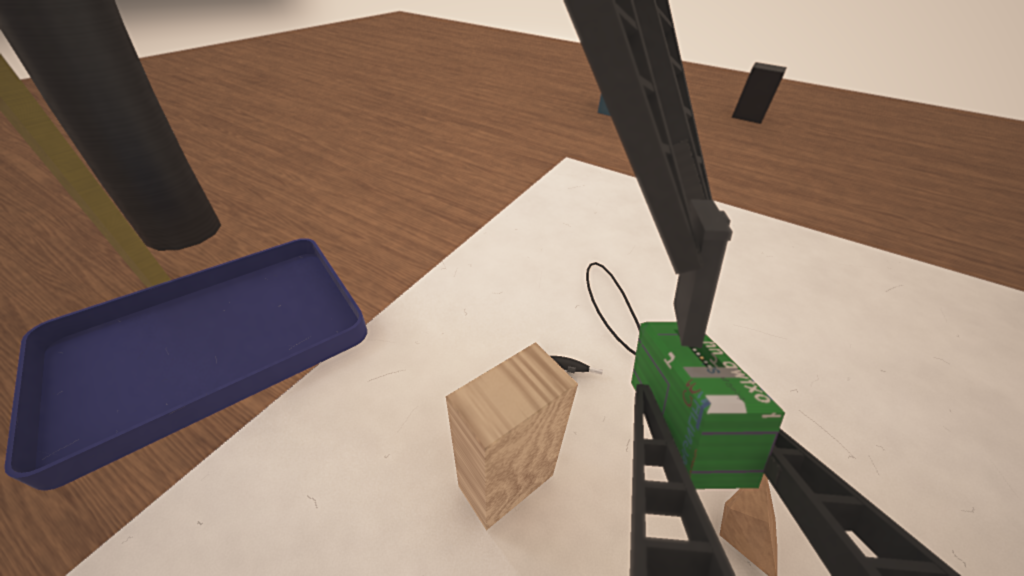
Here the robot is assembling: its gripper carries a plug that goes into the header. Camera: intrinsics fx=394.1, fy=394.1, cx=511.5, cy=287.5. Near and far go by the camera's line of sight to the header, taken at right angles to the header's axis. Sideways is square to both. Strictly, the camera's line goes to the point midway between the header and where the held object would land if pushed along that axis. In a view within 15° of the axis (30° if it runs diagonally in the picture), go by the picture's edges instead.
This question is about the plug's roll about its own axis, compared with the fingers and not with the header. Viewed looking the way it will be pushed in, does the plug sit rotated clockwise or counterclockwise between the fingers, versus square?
counterclockwise
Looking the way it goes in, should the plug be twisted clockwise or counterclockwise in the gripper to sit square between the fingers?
It should be twisted clockwise in the gripper.
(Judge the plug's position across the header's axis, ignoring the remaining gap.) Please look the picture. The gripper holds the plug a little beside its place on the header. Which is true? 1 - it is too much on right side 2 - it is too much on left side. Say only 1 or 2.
2
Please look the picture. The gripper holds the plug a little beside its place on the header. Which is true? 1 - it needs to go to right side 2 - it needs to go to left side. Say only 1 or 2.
1
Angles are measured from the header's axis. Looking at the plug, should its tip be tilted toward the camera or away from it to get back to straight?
toward
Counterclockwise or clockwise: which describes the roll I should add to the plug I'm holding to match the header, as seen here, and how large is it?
Counterclockwise, 16.3°.
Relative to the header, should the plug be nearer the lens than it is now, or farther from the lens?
Farther
